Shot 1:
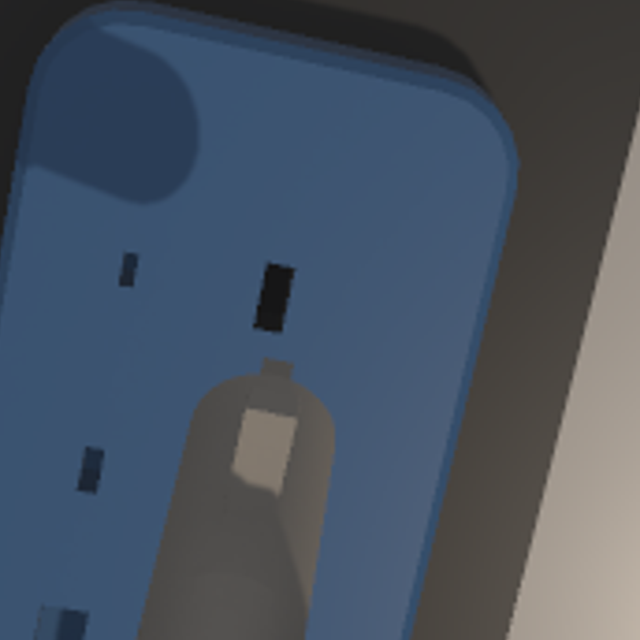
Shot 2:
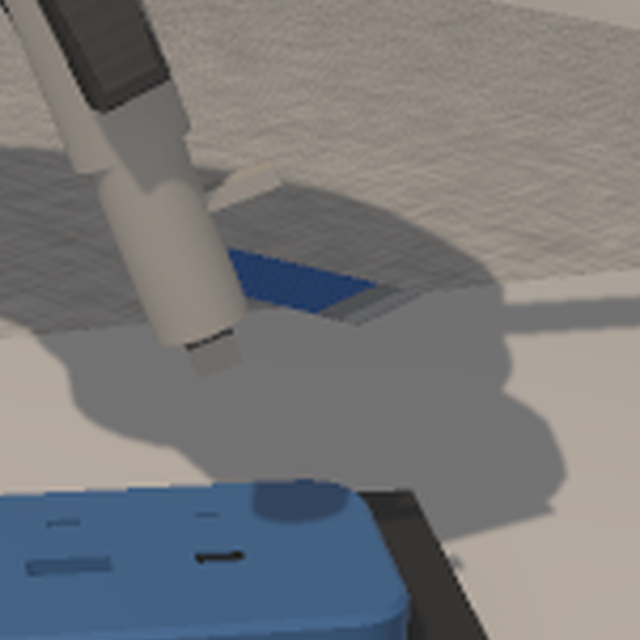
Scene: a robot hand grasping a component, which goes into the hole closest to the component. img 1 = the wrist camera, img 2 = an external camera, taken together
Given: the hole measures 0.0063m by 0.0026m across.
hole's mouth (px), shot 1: (274, 298)
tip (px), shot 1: (272, 388)
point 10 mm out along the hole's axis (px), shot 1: (273, 329)
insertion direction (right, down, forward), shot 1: [-0.14, -0.30, 0.94]
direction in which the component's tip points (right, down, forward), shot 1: [0.00, -0.60, 0.80]
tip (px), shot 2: (220, 367)
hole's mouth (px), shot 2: (220, 557)
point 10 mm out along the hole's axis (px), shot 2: (220, 486)
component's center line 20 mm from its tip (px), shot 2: (162, 221)
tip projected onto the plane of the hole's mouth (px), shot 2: (219, 557)
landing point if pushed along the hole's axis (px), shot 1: (273, 299)

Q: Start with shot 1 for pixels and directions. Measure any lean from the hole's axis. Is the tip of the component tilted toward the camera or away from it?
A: toward

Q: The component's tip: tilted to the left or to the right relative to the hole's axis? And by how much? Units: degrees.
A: right, 6°

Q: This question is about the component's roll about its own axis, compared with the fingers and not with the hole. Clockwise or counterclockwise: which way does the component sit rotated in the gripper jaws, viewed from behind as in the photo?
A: Clockwise
